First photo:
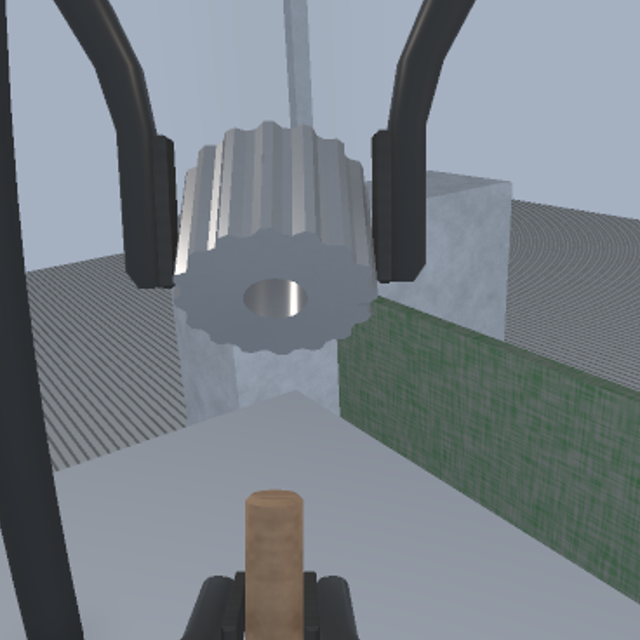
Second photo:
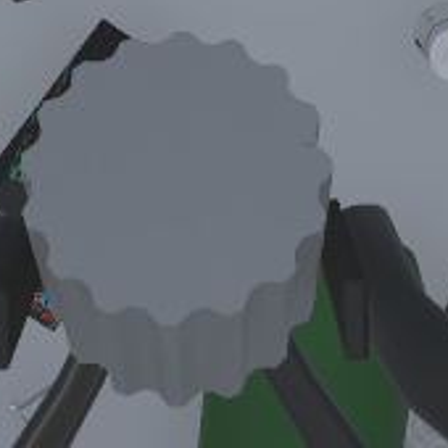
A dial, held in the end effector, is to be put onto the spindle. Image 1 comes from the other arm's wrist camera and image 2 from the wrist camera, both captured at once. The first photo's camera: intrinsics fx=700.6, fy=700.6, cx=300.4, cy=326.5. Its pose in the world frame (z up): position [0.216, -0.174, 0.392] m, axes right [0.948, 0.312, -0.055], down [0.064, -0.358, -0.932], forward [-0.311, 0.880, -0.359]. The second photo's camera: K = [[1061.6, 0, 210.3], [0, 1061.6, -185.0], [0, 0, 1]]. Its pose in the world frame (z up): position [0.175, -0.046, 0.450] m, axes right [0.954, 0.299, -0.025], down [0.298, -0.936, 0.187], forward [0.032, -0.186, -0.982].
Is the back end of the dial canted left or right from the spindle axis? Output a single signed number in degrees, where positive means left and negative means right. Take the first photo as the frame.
0
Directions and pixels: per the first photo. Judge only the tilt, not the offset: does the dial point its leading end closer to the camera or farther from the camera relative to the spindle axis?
closer
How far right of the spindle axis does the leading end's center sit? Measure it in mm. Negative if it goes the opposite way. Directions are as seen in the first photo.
0.1
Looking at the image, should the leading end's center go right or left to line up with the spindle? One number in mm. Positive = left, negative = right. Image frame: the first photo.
0.1
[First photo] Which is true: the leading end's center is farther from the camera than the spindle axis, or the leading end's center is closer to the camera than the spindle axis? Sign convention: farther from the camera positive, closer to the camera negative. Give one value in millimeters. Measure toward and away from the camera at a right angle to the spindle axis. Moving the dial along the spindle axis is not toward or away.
-6.0
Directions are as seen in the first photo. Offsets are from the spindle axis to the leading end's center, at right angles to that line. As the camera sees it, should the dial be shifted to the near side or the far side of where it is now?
the far side
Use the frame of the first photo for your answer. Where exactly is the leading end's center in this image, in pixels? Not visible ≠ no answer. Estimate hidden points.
(275, 299)
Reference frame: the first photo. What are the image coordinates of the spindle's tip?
(274, 494)
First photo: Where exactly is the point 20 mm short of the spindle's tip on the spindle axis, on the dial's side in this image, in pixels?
(274, 334)
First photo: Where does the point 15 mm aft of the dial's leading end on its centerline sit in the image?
(276, 207)
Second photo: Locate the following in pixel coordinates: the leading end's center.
(182, 258)
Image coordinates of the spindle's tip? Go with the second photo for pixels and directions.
(179, 157)
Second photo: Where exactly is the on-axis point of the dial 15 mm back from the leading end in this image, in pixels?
(177, 176)
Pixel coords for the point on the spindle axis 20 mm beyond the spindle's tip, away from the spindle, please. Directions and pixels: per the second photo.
(178, 180)
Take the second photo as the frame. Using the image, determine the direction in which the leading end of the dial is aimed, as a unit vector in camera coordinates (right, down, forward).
[0.01, 0.72, 0.70]
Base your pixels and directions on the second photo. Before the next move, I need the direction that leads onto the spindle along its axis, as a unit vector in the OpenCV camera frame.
[-0.02, 0.21, 0.98]
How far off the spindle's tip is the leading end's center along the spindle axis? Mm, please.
24.1 mm
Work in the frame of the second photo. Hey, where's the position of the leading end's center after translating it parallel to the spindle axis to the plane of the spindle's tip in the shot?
(183, 214)
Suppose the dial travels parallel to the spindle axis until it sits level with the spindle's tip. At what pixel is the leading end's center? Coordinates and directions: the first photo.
(275, 505)
